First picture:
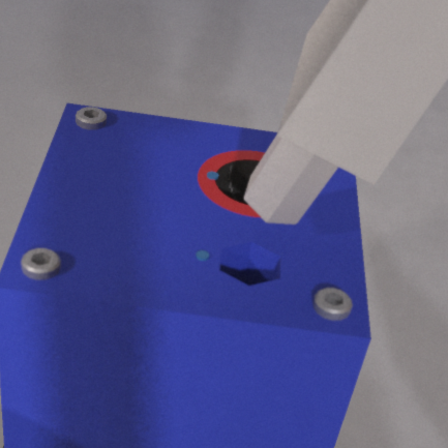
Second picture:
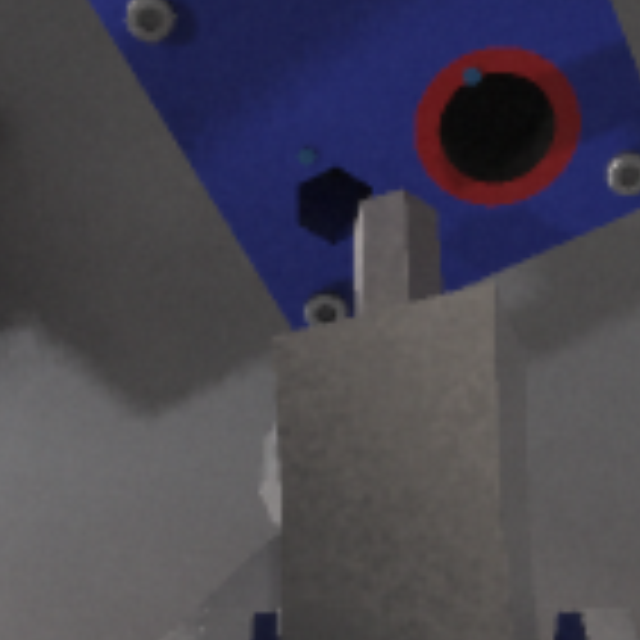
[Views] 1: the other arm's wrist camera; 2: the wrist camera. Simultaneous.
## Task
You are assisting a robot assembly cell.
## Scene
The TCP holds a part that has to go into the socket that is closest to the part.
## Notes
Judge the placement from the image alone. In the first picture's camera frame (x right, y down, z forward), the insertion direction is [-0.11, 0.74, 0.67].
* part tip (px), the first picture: (272,201)
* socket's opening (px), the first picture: (250,263)
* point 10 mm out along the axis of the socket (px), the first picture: (260,210)
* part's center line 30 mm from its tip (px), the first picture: (375,49)
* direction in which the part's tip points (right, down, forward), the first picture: [-0.38, 0.56, 0.73]
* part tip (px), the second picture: (395,219)
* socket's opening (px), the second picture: (334,205)
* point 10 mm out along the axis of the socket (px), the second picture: (334,242)
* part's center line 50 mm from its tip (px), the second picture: (409,582)
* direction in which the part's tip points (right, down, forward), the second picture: [-0.01, -0.81, 0.59]
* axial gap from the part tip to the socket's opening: 6.8 mm
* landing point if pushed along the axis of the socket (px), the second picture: (393,195)
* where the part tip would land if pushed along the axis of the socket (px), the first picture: (265,236)
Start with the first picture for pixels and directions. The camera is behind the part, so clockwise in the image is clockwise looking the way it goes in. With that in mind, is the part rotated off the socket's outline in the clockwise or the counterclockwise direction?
It's rotated off in the clockwise direction.
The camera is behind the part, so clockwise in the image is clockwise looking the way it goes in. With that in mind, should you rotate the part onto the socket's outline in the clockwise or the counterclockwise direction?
Rotate it in the counterclockwise direction.
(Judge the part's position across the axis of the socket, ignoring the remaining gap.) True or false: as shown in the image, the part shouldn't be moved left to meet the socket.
False
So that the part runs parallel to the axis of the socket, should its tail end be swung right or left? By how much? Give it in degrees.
left, 17.7°
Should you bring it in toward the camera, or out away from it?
In toward the camera
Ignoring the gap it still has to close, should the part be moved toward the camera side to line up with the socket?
Yes
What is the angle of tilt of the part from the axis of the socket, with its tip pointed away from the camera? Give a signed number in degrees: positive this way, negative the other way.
+7.0
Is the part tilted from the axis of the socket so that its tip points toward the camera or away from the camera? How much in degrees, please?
away, 7.0°
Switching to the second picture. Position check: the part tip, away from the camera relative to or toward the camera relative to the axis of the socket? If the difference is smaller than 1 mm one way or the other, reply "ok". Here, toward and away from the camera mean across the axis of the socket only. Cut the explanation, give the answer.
toward
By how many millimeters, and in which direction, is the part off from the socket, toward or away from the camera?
1.2 mm toward the camera
